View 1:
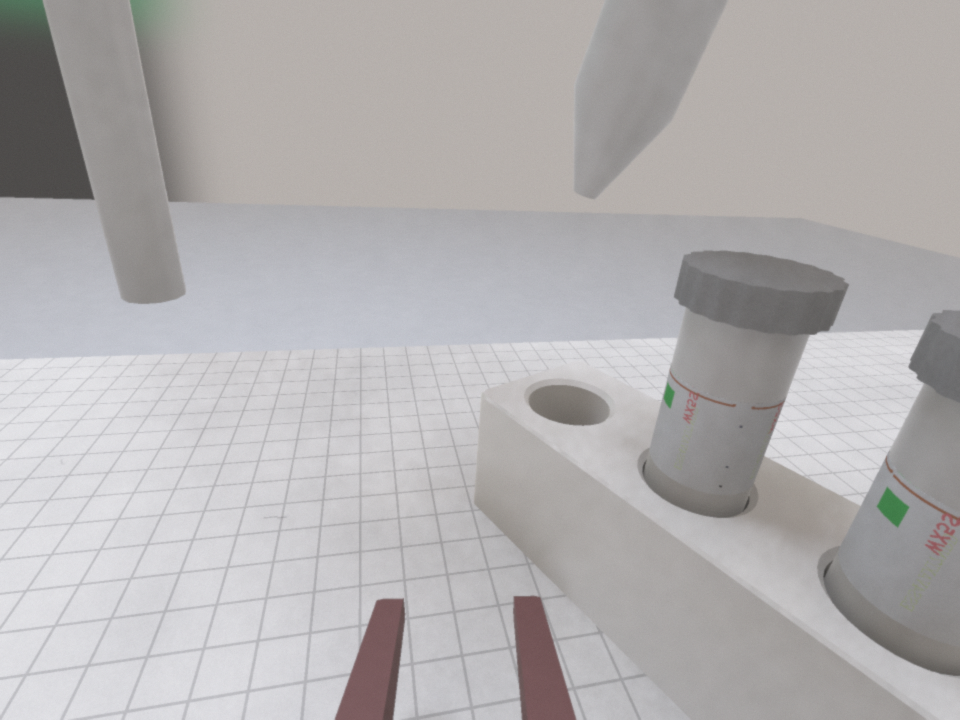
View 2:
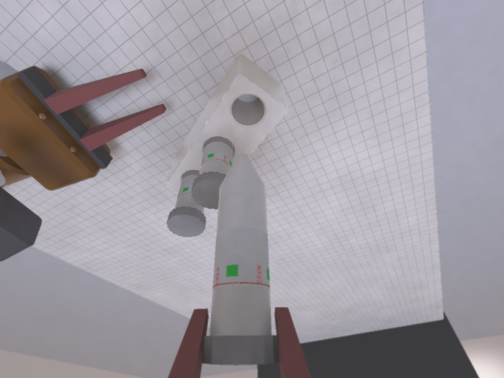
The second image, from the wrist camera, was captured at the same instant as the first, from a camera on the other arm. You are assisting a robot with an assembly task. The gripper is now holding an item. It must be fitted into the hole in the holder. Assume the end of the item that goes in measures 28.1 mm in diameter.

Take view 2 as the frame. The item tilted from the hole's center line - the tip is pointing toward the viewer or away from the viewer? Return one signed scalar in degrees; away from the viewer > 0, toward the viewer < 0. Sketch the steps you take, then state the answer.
If it were straight, the item would be seen about 37° from end-on
It's seen about 52° from end-on
Its tail end leans 52 - 37 = 15° away from the viewer, so its tip points toward the viewer
=> -15

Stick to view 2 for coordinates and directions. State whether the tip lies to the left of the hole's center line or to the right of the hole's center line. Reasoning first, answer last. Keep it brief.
Tip at (243, 156), hole at (248, 111)
Gap along the axis ≈ 71.2 mm
Pushed straight in, it lands at (243, 106)
Its miss has a component of 4.4 px to the left
Scale that way ≈ 1.15 px/mm
Offset = 4.4 / 1.15 = 3.8 mm
=> Left

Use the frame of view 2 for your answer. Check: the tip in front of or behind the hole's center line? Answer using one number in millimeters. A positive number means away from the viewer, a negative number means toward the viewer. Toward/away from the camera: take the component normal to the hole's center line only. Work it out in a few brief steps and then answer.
View 2: tip at (243, 156), hole at (248, 111)
View 1: tip at (584, 194), hole at (569, 400)
Let g be the gap along the axis, d the offset away from view 2's camera, and s the offset to the right in view 2
s ≈ -3.9 mm
In view 2 it looks 28.4 mm out along the axis: 0.46 g + 0.89 d + 0.02 s = 28.4
In view 1 it looks 60.4 mm out along the axis: 0.87 g - 0.04 d + 0.49 s = 60.4
Solving: g = 71.4 mm, d = -4.9 mm
=> -4.9

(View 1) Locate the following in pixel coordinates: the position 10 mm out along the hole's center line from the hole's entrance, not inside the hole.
(573, 375)

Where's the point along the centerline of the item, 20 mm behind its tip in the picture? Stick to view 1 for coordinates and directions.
(614, 123)

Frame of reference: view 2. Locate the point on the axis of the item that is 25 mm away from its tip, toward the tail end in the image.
(242, 189)

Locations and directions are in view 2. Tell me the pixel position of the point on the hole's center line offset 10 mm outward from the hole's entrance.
(248, 117)

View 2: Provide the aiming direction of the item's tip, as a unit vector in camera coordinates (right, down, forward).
[-0.01, -0.86, 0.51]

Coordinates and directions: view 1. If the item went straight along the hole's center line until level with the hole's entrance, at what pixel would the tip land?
(554, 402)
